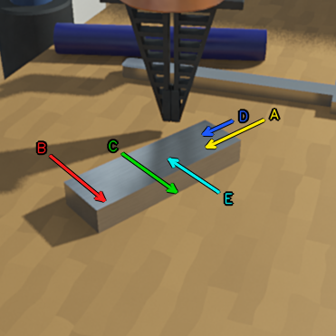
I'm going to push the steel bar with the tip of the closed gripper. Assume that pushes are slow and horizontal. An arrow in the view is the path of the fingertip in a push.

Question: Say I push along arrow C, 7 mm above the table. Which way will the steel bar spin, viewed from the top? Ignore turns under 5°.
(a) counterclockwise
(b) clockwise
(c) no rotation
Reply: a
